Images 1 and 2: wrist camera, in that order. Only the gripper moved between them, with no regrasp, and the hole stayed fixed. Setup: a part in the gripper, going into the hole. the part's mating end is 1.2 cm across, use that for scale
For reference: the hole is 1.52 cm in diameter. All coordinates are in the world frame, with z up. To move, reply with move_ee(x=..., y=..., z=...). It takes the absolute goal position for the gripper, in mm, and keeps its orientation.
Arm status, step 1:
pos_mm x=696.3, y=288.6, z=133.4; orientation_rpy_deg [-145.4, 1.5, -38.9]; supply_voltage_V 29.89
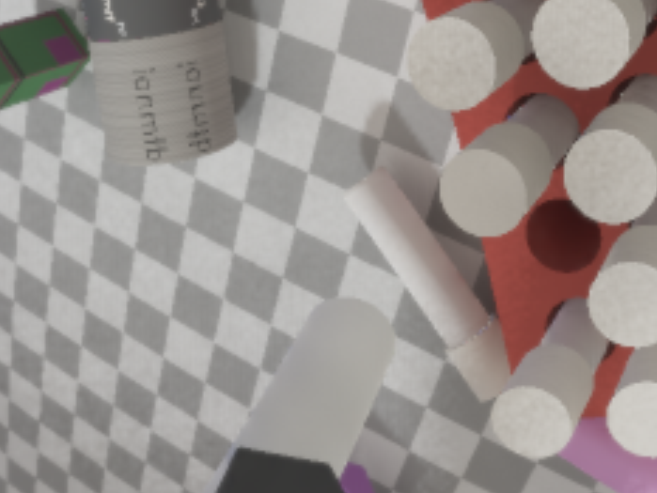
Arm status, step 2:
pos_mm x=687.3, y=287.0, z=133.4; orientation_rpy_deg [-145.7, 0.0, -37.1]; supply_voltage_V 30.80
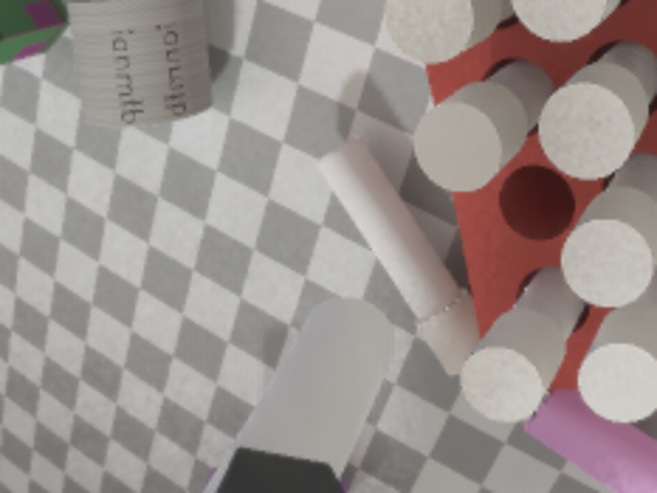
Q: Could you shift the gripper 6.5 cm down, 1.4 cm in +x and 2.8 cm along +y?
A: move_ee(x=701.3, y=315.0, z=68.4)
